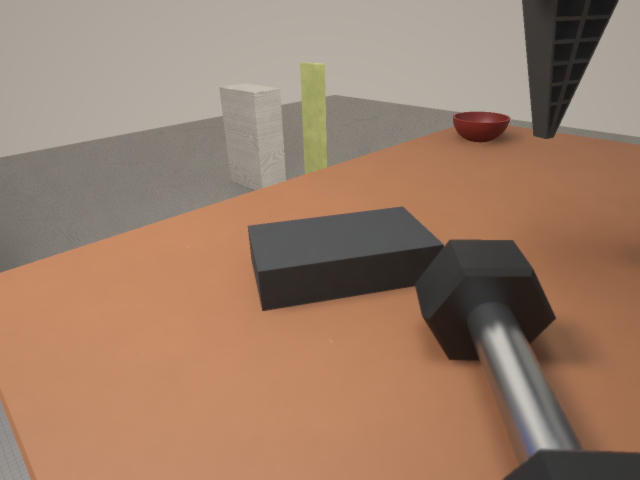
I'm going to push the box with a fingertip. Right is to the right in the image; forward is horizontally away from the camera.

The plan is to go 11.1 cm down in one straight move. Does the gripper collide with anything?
Yes.
